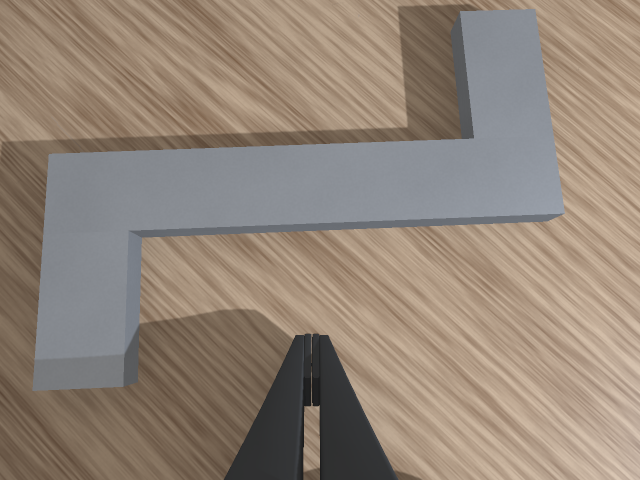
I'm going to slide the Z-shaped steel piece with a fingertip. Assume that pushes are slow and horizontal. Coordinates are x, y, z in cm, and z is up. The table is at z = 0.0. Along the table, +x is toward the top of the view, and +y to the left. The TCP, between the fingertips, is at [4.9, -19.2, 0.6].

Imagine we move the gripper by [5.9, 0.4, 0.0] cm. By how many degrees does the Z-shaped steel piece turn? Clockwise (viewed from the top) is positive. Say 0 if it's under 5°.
0

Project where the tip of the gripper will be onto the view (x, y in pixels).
[301, 162]

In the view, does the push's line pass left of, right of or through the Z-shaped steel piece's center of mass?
Through it
